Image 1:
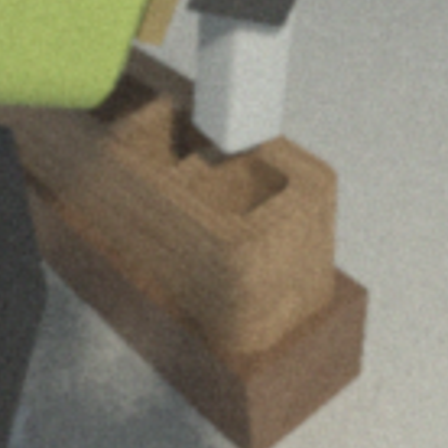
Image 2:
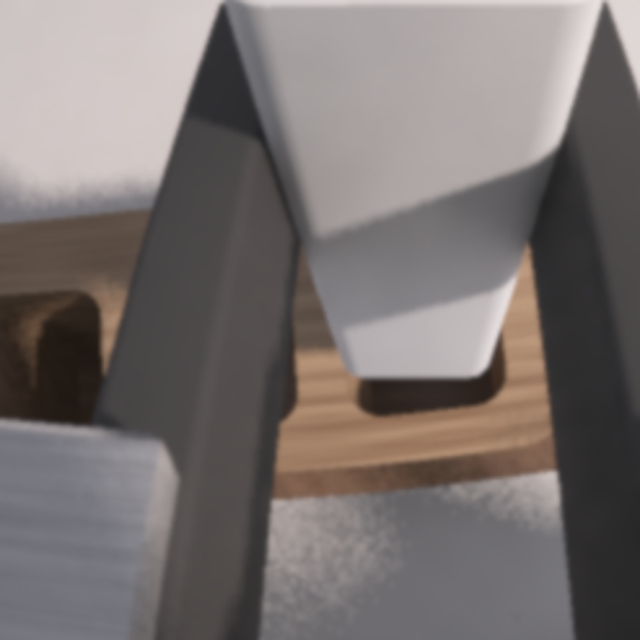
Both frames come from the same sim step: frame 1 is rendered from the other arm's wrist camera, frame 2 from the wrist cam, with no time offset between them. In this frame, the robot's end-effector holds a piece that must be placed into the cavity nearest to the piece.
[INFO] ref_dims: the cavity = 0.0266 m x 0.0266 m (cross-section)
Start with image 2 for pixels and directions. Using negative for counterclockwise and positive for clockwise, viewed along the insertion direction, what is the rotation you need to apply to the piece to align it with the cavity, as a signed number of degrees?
-6°
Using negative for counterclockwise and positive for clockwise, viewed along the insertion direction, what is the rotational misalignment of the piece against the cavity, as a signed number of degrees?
+6°
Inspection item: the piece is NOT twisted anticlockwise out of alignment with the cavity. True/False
True
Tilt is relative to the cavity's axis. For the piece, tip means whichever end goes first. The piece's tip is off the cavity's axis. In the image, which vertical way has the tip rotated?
Down
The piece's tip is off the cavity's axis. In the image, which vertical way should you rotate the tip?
Up
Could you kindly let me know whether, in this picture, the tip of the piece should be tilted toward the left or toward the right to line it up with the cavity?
The tip should be tilted toward the right.
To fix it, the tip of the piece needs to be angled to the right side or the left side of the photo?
It needs to be angled to the right side.
